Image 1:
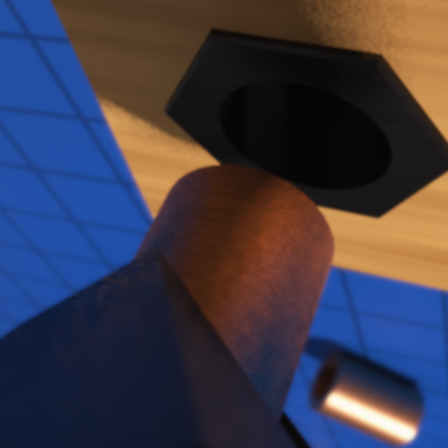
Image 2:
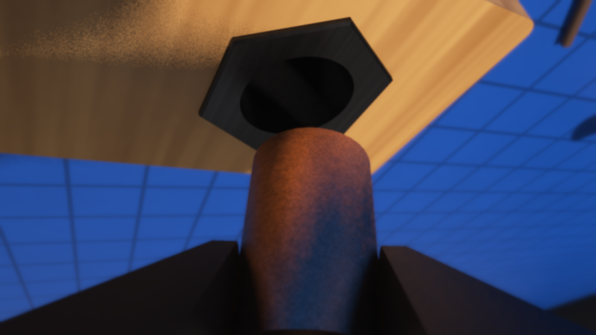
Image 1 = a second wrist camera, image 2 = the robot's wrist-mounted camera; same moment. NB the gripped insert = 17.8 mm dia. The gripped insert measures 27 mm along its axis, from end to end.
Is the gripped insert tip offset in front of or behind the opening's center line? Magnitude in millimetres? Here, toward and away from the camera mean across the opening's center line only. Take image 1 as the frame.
Behind, 1.9 mm
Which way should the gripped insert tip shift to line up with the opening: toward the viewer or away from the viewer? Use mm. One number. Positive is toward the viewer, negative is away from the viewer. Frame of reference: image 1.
1.9
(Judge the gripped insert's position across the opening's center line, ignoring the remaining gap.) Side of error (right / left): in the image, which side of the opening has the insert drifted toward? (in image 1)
Left
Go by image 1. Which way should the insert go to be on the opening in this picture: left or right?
right
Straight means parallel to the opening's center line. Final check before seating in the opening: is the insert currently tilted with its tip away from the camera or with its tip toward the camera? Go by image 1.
It is tilted with its tip 16° away from the camera.
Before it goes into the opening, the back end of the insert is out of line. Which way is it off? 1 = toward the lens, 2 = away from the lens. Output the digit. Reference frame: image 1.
1
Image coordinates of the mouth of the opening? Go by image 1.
(303, 139)
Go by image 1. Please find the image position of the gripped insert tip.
(247, 233)
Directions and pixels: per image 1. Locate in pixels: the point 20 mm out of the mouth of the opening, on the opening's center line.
(244, 312)
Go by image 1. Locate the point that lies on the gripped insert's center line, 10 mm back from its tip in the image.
(215, 307)
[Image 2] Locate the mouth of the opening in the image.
(297, 99)
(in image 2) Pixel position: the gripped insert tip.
(311, 169)
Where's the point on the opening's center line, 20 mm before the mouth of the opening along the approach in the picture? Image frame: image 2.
(326, 212)
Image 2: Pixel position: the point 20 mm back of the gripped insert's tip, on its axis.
(307, 296)
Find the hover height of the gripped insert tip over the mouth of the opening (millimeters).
11.3 mm
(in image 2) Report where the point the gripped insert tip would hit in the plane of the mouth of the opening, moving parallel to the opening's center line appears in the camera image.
(296, 111)
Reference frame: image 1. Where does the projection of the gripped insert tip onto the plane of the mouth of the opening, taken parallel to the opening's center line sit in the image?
(280, 141)
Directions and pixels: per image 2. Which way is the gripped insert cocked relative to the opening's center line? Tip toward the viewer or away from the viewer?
Away
